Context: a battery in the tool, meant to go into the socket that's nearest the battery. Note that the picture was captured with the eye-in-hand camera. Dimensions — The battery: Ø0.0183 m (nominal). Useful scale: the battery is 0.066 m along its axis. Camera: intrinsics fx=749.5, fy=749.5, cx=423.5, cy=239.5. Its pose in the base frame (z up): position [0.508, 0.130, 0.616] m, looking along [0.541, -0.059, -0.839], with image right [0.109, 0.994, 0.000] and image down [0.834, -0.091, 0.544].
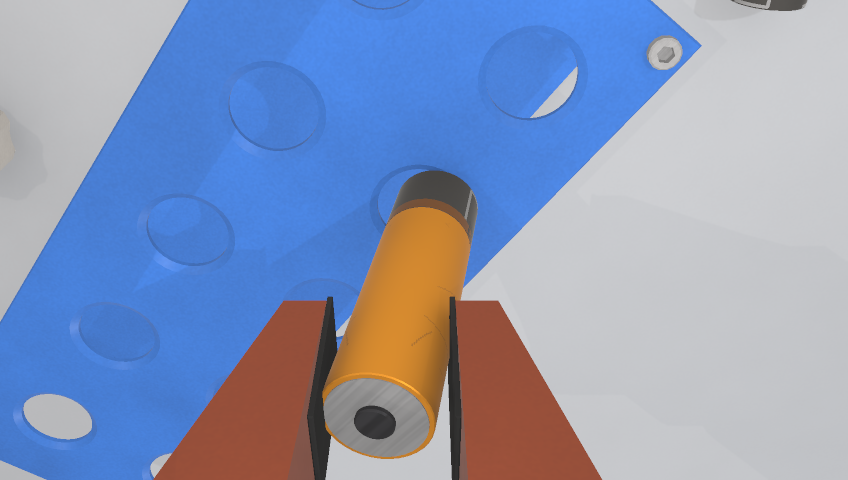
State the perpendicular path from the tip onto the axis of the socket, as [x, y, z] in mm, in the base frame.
[1.7, -4.3, 0.0]

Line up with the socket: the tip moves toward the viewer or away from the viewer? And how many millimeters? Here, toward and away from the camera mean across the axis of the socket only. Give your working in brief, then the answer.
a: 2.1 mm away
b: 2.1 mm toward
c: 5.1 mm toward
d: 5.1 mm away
Tip at [437, 205], socket at [419, 208]
Gap along the axis ≈ 2.4 mm
Pushed straight in, it lands at [437, 200]
Its miss has a component of 8.0 px toward the viewer
Scale that way ≈ 3.8 px/mm
Offset = 8.0 / 3.8 = 2.1 mm
=> a

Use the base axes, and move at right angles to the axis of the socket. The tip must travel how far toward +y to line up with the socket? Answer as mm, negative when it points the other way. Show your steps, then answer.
Move to the right ≈ -4.1 mm, along [0.10, 1.00, 0.00]
Move away from the viewer ≈ 2.1 mm, along [1.00, -0.10, 0.00]
y: -4.1 × 1.0 + 2.1 × -0.1 = -4.3 mm
=> -4.3

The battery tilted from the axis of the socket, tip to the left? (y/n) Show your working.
Tip at [437, 205]
50 mm back along its center line: [394, 354]
If it were straight, that would be at [441, 356]
The difference has a component of 47.0 px to the left
At about 5.95 px/mm, that's 47.0 / 5.95 = 7.9 mm
Its back end leans asin(7.9 / 50) = 9° that way, so its tip points to the right
=> no

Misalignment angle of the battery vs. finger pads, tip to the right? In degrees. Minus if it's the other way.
9

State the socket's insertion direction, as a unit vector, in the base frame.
[0.00, 0.00, -1.00]

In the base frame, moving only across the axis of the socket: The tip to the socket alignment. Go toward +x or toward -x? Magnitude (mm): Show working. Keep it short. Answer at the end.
Move to the right ≈ -4.1 mm, along [0.10, 1.00, 0.00]
Move away from the viewer ≈ 2.1 mm, along [1.00, -0.10, 0.00]
x: -4.1 × 0.1 + 2.1 × 1.0 = 1.7 mm
=> +x, 1.7 mm

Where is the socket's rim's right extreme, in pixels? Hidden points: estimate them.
[460, 208]

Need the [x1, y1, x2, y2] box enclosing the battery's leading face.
[397, 169, 477, 240]

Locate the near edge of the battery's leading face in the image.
[437, 169]

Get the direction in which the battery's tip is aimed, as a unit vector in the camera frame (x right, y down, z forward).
[0.16, -0.54, 0.83]
